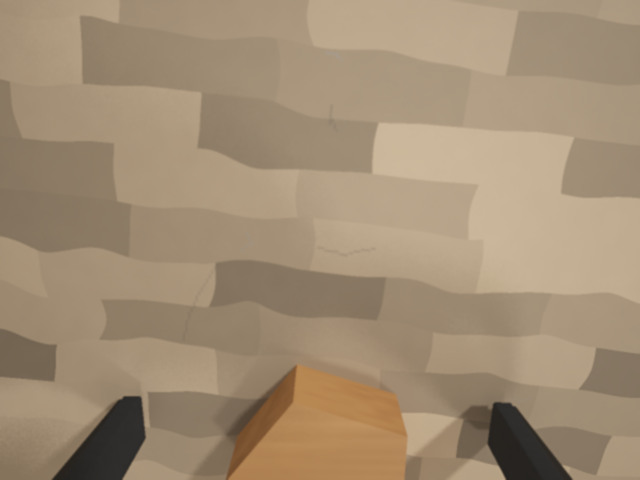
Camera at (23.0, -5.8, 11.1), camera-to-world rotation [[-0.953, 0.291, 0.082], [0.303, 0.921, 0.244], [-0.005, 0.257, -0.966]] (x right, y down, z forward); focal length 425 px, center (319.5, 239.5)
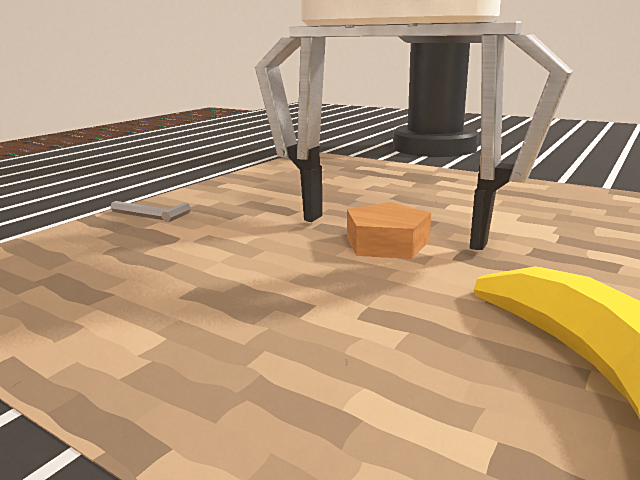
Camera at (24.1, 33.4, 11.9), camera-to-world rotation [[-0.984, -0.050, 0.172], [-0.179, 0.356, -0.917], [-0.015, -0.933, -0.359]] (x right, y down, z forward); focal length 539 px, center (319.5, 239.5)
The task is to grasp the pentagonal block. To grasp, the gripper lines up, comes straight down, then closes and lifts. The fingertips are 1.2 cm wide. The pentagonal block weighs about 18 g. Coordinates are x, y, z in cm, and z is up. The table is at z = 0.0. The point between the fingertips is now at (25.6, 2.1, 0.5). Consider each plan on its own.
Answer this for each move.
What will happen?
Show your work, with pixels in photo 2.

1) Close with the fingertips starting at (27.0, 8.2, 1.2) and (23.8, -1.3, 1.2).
Open fingertips: (355, 256) and (421, 203)
Their height above the table: 1.2 cm
Way in: clear.
The fingers overlap it by 0.6 cm from their tips.
Width at the pads: 4.6 cm
Once gripped, the pads press on it about 20° from head-on.
Weight: about 18 g
Center of mass: (387, 229), 0.4 cm horizontally from the middle of where it's gripped
The pads can hold that.
Answer: It's held firmly, and lifts cleanly.

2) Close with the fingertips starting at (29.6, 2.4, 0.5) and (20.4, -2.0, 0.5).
Open fingertips: (325, 228) and (471, 212)
Their height above the table: 0.5 cm
Way in: clear.
The fingers overlap it by 1.3 cm from their tips.
They only catch its edge, so the first finger pushes it aside.
Answer: A finger catches its edge, and pushes it aside.
